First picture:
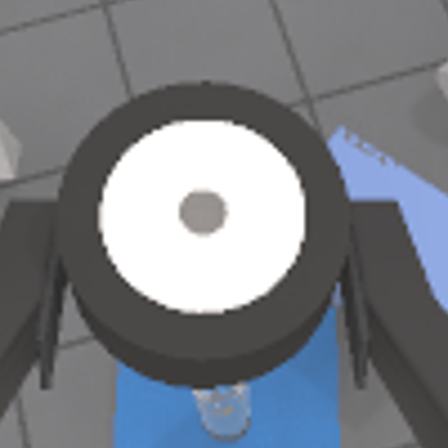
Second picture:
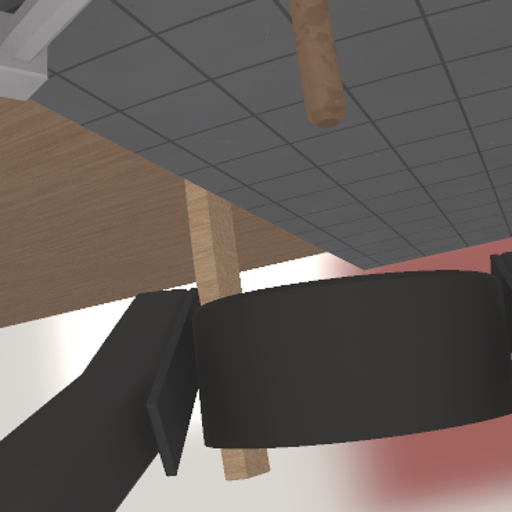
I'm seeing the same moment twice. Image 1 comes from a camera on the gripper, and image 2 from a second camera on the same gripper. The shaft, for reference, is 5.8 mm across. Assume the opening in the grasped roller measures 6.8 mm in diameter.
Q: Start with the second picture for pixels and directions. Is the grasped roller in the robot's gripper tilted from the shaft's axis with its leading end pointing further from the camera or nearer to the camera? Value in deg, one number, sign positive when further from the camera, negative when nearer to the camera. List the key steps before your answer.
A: If it were straight, the grasped roller would be seen about 81° from end-on
It's seen about 83° from end-on
Its rear end leans 83 - 81 = 2° further from the camera, so its leading end points nearer to the camera
Final answer: -2
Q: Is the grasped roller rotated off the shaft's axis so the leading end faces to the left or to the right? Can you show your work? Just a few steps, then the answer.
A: Leading end at (346, 298)
10 mm back along its center line: (354, 372)
If it were straight, that would be at (359, 371)
The difference has a component of 4.3 px to the left
At about 7.56 px/mm, that's 4.3 / 7.56 = 0.6 mm
Its rear end leans asin(0.6 / 10) = 3° that way, so its leading end points to the right
Final answer: Right
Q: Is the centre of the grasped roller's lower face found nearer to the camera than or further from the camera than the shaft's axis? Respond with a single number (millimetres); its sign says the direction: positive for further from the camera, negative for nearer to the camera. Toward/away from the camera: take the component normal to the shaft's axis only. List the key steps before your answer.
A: The second picture: leading end at (346, 298), shaft at (328, 123)
The first picture: leading end at (203, 253), shaft at (202, 303)
Let g be the gap along the axis, d the offset away from the second picture's camera, and s the offset to the right in the second picture
s ≈ -1.6 mm
In the second picture it looks 23.2 mm out along the axis: 0.92 g + 0.38 d = 23.2
In the first picture it looks 7.2 mm out along the axis: 0.26 g + 0.95 d + 0.19 s = 7.2
Solving: g = 24.8 mm, d = 1.1 mm
Final answer: 1.1
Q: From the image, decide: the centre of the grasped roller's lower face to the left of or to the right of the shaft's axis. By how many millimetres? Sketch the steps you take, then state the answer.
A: Leading end at (346, 298), shaft at (328, 123)
Gap along the axis ≈ 24.7 mm
Pushed straight on, it lands at (318, 127)
Its miss has a component of 11.1 px to the left
Scale that way ≈ 7.06 px/mm
Offset = 11.1 / 7.06 = 1.6 mm
Final answer: Left, 1.6 mm
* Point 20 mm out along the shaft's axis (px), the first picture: (194, 269)
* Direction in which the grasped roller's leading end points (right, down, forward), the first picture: [0.00, 0.49, 0.87]
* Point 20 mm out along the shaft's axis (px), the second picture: (351, 260)
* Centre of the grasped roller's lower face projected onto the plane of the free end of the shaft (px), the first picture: (211, 297)
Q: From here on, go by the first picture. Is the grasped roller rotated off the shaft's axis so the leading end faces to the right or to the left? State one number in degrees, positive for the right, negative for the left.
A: -4
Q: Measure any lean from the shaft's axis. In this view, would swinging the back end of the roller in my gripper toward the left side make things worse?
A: No
